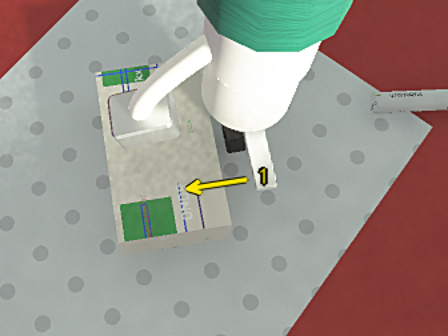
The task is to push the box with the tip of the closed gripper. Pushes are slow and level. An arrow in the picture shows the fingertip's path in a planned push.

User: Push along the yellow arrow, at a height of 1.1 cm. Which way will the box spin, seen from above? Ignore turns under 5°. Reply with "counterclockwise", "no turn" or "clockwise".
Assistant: clockwise
